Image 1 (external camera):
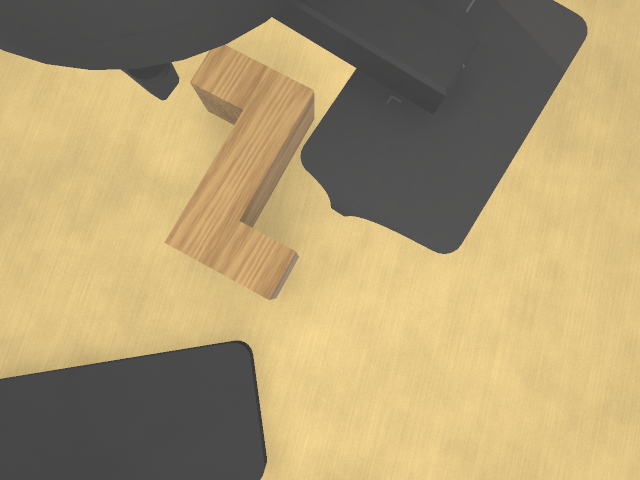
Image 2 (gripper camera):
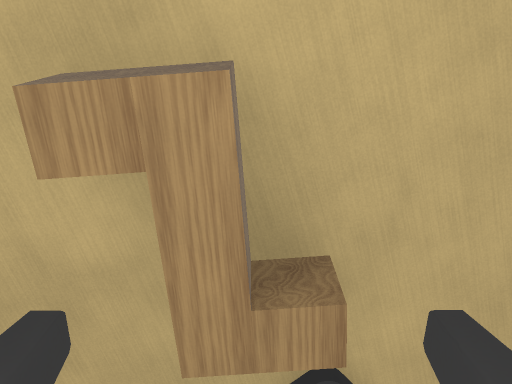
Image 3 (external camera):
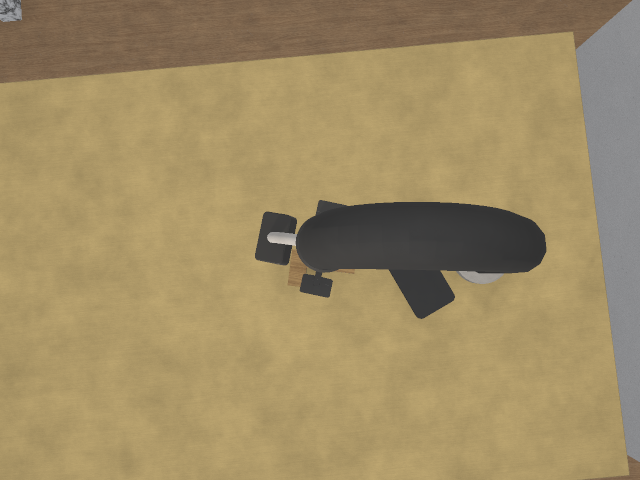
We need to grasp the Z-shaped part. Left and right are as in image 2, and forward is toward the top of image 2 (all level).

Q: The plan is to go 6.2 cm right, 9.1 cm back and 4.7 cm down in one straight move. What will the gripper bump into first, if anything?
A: Nothing
